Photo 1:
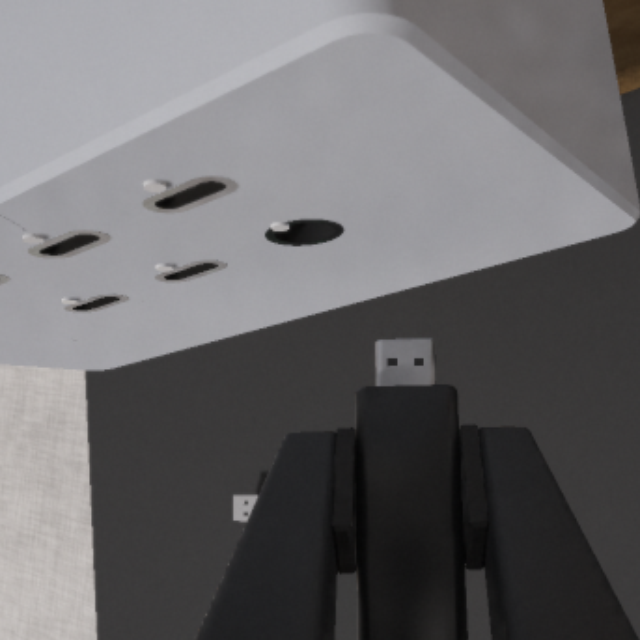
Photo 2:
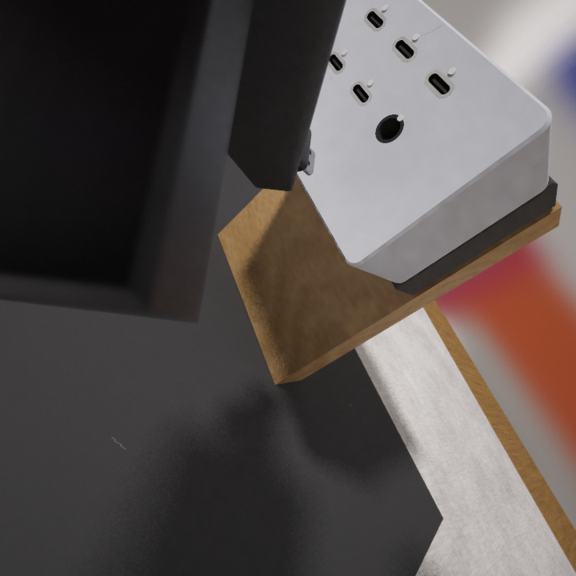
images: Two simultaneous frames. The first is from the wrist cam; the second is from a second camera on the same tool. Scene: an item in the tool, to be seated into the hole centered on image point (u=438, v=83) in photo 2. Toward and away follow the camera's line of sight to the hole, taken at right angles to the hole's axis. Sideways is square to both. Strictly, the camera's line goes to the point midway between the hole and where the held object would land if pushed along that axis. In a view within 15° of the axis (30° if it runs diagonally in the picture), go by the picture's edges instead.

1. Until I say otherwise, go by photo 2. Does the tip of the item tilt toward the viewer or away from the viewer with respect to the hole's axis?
toward

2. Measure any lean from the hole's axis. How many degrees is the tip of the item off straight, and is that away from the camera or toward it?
2°, toward the camera

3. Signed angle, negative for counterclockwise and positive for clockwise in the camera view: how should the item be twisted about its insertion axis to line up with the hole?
-33°

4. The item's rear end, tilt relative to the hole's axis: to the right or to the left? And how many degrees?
6 degrees right
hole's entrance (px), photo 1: (189, 195)
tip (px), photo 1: (404, 340)
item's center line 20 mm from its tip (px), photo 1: (408, 486)
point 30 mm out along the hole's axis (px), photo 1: (209, 514)
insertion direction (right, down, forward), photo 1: [-0.11, -0.97, 0.20]
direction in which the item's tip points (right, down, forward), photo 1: [-0.03, -0.97, 0.26]
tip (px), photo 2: (311, 164)
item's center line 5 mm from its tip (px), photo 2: (303, 155)
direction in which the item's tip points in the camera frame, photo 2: [0.53, 0.22, 0.82]
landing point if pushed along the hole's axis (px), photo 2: (326, 176)
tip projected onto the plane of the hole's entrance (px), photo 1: (397, 273)
